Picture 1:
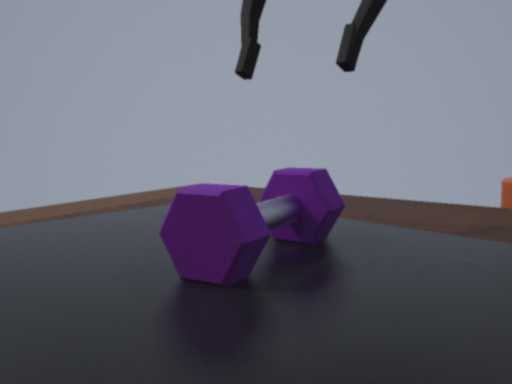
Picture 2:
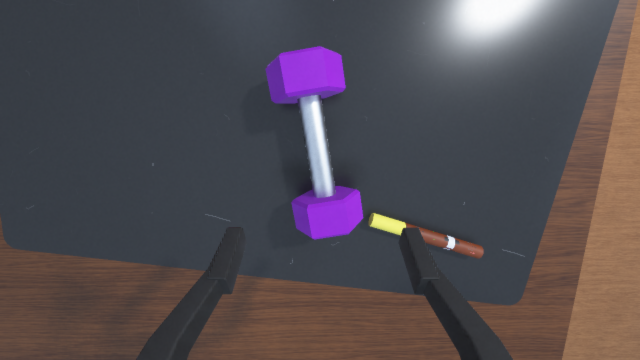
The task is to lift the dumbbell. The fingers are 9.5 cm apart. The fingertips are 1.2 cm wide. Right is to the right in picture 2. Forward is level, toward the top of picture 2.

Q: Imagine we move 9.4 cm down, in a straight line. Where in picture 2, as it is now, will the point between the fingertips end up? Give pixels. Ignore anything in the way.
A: (321, 195)

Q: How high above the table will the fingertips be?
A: 5.4 cm

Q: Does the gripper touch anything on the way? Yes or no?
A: No

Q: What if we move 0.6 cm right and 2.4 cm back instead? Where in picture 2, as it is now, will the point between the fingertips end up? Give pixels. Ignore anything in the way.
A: (332, 270)

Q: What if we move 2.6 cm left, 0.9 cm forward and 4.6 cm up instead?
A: (262, 260)

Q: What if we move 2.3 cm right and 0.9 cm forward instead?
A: (361, 221)

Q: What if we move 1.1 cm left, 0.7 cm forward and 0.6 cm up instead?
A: (304, 228)

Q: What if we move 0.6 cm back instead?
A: (322, 244)

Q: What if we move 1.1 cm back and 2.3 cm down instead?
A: (322, 236)

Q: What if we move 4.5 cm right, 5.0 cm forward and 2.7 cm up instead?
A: (418, 160)

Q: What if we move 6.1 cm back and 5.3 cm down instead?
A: (321, 276)
